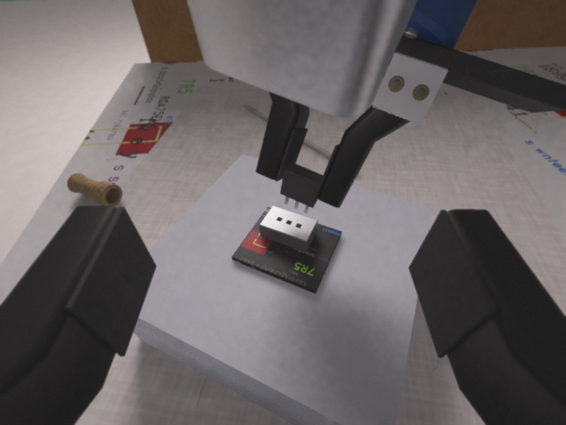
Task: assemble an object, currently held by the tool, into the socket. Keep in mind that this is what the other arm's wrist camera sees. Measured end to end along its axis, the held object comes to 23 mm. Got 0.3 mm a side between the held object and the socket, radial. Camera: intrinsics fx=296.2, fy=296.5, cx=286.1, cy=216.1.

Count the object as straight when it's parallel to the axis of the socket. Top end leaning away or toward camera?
toward
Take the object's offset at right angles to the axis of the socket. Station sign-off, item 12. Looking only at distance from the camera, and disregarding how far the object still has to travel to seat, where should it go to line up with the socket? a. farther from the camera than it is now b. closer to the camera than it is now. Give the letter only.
b
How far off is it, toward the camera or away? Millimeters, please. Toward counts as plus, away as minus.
-3.1 mm
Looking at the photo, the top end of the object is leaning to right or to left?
right
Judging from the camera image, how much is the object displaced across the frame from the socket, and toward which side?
3.3 mm toward the right
